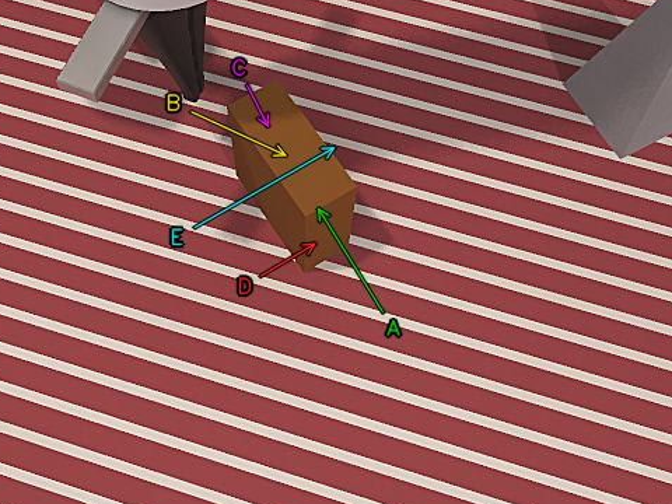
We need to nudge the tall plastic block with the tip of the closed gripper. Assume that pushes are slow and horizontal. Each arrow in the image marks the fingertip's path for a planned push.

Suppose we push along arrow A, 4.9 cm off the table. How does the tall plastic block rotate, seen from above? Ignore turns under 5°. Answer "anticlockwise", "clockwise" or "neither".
neither
